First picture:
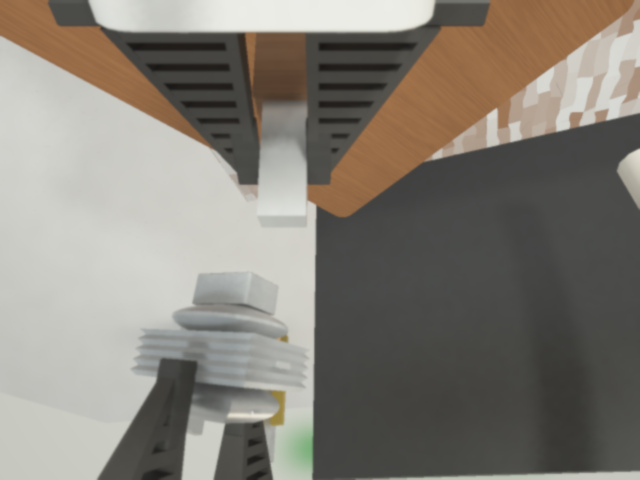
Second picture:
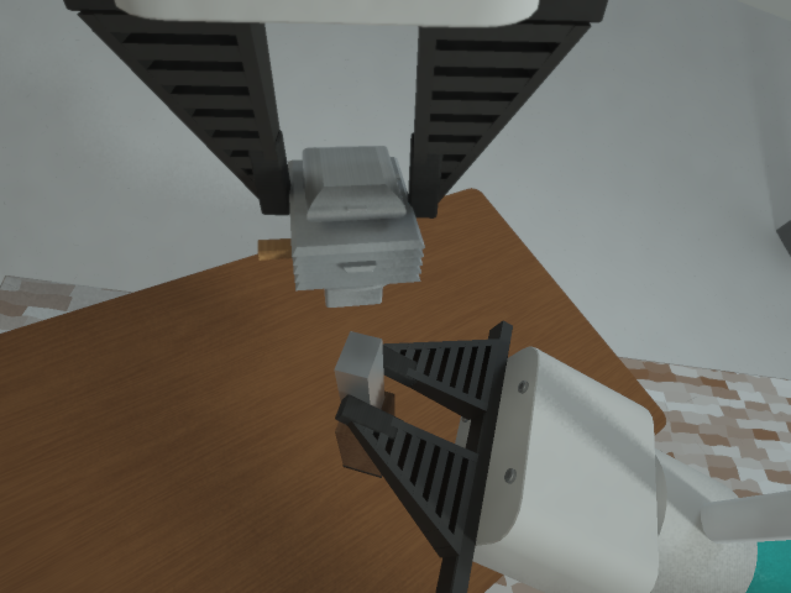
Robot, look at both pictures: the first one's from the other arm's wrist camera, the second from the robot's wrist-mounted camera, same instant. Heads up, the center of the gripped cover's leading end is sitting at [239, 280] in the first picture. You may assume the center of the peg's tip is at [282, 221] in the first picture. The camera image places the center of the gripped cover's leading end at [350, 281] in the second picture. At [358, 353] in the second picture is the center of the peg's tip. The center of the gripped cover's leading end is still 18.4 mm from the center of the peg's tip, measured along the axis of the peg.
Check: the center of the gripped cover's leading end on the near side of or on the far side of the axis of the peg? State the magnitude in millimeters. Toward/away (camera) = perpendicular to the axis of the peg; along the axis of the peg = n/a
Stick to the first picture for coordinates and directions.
Far side, 8.7 mm
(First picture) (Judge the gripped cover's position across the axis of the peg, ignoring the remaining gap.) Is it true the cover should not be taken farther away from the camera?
Yes
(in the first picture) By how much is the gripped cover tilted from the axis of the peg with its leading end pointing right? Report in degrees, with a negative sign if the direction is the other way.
6
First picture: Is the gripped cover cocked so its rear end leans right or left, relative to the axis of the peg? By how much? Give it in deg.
Left, 6°
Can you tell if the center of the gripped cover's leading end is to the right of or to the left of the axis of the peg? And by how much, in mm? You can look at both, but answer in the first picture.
Left, 13.6 mm
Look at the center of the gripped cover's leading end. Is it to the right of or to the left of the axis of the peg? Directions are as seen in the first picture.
Left
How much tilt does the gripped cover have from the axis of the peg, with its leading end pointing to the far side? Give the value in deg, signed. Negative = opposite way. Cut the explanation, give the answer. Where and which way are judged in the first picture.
2
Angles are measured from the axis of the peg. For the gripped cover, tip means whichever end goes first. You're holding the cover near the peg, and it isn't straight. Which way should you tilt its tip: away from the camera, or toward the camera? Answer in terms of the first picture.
toward
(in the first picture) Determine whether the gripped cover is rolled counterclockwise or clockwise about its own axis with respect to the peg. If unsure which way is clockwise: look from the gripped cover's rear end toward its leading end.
Counterclockwise
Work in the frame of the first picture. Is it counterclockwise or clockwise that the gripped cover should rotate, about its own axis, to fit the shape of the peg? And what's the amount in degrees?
Clockwise, 26°
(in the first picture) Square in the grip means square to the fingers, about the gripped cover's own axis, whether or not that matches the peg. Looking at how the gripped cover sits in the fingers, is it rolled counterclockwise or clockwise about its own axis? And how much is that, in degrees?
Counterclockwise, 10°
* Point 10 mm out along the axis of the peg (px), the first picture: [282, 250]
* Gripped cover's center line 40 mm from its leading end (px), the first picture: [216, 408]
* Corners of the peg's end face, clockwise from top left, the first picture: [256, 215], [305, 215], [307, 227], [261, 227]
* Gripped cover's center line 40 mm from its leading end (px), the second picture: [351, 174]
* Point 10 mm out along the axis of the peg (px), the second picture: [356, 337]
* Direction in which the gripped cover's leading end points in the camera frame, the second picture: [-0.07, 0.68, 0.73]
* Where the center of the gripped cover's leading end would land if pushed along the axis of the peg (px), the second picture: [354, 315]
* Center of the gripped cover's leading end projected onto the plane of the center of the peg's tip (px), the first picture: [242, 228]
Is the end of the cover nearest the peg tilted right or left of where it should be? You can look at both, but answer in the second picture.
left
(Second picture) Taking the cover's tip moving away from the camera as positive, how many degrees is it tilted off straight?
-4°
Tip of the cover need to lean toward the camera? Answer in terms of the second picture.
No
